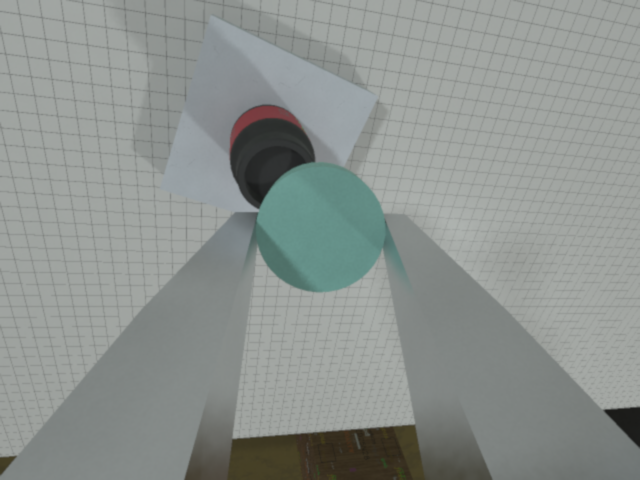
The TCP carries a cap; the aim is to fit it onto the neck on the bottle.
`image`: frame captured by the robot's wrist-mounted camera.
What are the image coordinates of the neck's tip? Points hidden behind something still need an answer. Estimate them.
(277, 178)
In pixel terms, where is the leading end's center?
(319, 220)
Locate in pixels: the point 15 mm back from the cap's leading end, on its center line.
(320, 229)
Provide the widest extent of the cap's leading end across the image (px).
114 px
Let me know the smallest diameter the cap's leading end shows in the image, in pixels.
111 px
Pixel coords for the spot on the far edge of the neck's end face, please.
(288, 210)
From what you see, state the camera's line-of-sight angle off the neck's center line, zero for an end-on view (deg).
22.3 degrees
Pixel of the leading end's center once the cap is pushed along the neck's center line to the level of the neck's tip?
(299, 170)
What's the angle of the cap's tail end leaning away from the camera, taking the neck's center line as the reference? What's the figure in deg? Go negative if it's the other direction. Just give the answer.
-17.3
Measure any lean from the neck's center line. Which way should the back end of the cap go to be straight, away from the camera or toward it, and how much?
Away from the camera, 17.3 degrees.
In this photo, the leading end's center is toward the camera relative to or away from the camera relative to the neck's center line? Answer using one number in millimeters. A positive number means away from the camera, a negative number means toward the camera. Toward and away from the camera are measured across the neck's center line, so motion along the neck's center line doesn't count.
-0.3
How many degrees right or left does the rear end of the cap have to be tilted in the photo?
4.7° right.
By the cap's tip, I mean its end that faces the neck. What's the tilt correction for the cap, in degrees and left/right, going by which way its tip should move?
4.7° left
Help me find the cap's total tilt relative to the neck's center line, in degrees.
17.9 degrees
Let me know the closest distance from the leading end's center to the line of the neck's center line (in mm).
11.2 mm
